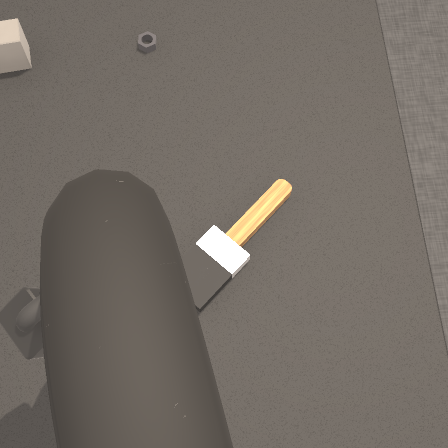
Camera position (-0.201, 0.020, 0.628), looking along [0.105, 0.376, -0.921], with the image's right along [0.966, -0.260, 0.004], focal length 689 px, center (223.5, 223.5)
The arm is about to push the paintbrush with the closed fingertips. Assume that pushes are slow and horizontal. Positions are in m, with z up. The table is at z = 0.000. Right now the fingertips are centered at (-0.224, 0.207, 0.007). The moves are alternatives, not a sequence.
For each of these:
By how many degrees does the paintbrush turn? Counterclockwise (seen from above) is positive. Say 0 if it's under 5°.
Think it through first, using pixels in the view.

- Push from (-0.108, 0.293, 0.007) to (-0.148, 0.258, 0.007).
Center of mass: (226, 247)
Path: (240, 201) to (210, 243)
Looking along the push, its line passes 0.016 m right of the center of mass.
Pushing on the right turns it counterclockwise.
Answer: 8

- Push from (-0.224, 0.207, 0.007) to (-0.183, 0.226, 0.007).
Center of mass: (226, 247)
Path: (144, 311) to (183, 282)
Looking along the push, its line passes 0.001 m right of the center of mass.
That leaves almost no lever to turn it.
Answer: 0

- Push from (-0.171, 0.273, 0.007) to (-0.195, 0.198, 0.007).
Center of mass: (226, 247)
Path: (183, 234) to (177, 312)
Looking along the push, its line passes 0.042 m right of the center of mass.
Pushing on the right turns it counterclockwise.
Answer: 20

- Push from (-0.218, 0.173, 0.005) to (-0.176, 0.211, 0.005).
Center of mass: (226, 247)
Path: (159, 346) to (193, 295)
The line of the push goes through the center of mass.
That leaves almost no lever to turn it.
Answer: 0

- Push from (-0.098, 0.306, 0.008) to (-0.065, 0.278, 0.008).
Center of mass: (226, 247)
Path: (246, 187) to (285, 204)
Looking along the push, its line passes 0.066 m left of the center of mass.
Pushing on the left turns it clockwise.
Answer: -17

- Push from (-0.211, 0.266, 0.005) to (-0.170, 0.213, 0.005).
Center of mass: (226, 247)
Path: (145, 252) to (199, 292)
Looking along the push, its line passes 0.051 m right of the center of mass.
Pushing on the right turns it counterclockwise.
Answer: 25
